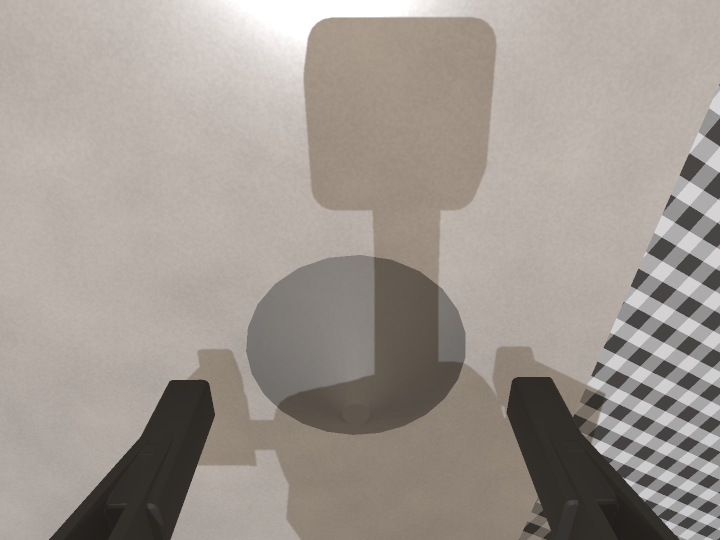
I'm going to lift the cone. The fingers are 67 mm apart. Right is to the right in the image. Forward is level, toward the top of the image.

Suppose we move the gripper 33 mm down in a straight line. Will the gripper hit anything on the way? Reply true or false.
true
